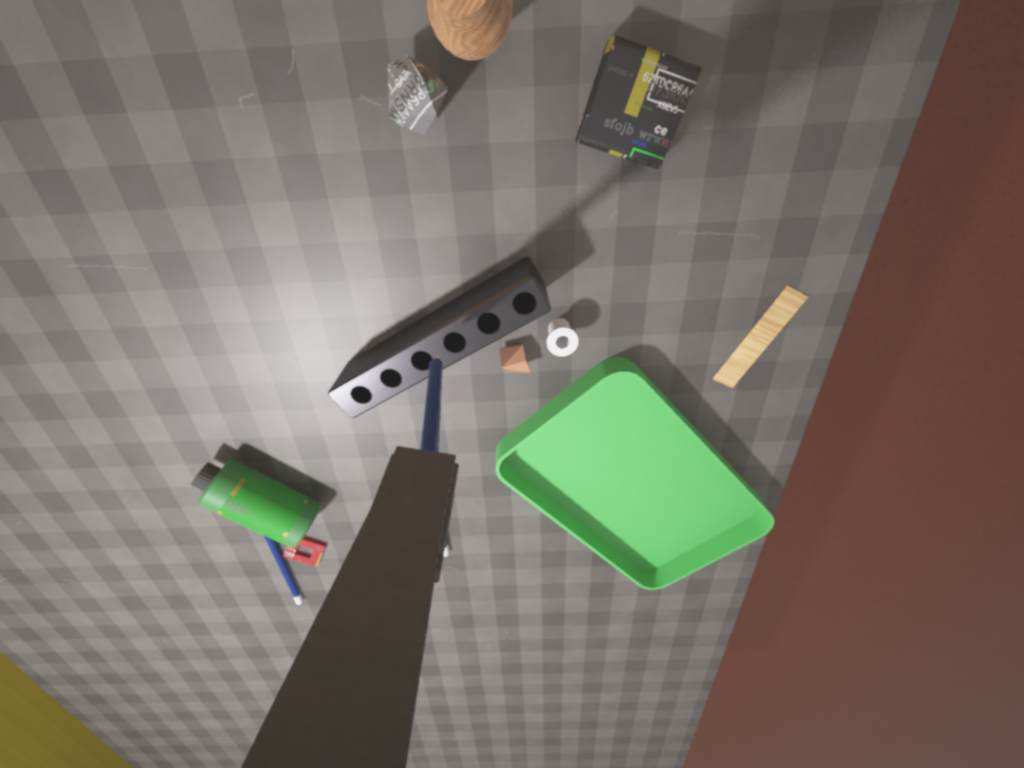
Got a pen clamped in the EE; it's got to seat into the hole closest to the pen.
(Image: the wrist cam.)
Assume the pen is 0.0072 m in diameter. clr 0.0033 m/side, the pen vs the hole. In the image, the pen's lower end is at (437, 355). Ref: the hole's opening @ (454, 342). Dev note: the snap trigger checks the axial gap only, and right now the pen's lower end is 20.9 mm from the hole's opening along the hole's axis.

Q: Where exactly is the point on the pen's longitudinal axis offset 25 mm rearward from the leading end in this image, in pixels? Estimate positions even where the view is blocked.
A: (435, 374)
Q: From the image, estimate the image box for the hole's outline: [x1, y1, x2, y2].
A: [443, 332, 465, 352]
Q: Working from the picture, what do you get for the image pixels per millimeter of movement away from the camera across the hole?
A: 1.5
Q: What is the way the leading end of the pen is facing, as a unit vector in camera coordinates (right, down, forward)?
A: [-0.10, -0.46, 0.88]
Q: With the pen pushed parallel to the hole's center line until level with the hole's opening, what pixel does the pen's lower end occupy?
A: (441, 340)
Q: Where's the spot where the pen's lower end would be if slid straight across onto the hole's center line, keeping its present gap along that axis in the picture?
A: (450, 358)
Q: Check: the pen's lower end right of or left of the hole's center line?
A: Left
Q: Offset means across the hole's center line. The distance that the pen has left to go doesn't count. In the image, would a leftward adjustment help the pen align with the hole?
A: No
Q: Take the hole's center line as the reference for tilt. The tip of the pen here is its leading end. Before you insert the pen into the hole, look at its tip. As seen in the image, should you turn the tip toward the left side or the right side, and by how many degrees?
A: The right side, 5 degrees
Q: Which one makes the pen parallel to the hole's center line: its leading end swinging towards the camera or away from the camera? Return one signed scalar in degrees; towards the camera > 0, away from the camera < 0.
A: 5
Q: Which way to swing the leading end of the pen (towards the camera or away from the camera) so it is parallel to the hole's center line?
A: Towards
